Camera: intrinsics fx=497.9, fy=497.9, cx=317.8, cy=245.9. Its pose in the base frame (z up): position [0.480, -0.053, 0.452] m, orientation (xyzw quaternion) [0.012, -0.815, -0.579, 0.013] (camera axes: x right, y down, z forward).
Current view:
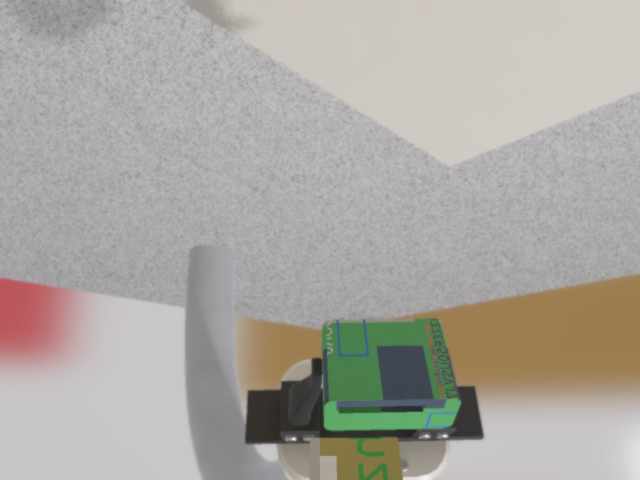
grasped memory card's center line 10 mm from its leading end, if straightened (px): (356, 476)
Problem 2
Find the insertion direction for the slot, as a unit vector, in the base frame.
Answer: [0.00, 0.45, -0.89]
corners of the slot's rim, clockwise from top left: (338, 407), (424, 405), (423, 411), (338, 413)
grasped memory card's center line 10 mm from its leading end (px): (355, 475)
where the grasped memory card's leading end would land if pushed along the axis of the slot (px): (350, 400)
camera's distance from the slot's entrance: 15.8 cm
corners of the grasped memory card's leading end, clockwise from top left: (310, 437), (397, 437), (397, 441), (310, 441)
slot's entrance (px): (381, 409)
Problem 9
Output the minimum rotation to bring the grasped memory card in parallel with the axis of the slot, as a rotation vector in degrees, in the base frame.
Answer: [-3, -1, -1]
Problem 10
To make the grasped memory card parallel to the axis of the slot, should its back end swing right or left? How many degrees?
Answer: right, 1°
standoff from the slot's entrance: 11.7 mm
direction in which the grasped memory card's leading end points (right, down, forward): [0.00, -0.65, 0.76]
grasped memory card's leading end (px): (353, 439)
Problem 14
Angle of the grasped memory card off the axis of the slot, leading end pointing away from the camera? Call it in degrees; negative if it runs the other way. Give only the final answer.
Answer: 4
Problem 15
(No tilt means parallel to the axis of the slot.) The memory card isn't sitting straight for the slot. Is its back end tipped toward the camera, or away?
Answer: Toward
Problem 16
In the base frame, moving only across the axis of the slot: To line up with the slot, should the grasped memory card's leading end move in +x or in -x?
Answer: -x
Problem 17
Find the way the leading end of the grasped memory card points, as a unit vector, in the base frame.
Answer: [-0.03, 0.50, -0.87]
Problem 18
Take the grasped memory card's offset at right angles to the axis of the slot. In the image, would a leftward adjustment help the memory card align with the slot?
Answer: No
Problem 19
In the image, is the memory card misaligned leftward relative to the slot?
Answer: Yes
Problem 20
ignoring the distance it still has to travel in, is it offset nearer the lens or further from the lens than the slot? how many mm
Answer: nearer the lens, 6.9 mm
